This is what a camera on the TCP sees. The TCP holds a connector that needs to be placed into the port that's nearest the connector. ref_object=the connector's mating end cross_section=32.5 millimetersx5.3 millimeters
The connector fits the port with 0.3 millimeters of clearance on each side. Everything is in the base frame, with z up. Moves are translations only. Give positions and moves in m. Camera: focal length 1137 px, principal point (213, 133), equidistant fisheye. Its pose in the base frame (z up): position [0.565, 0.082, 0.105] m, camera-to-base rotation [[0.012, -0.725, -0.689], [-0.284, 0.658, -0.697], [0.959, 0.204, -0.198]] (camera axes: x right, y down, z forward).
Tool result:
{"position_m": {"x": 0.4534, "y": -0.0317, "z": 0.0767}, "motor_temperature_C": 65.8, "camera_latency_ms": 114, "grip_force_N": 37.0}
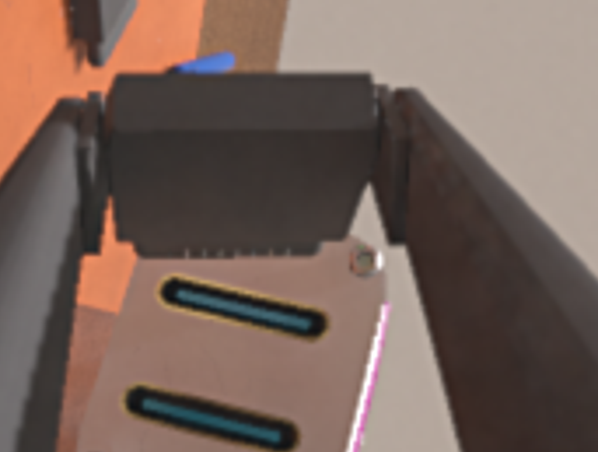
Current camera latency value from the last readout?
114 ms

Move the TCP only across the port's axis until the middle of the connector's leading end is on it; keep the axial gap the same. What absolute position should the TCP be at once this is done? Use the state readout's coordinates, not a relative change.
{"x": 0.4530, "y": -0.0305, "z": 0.0780}
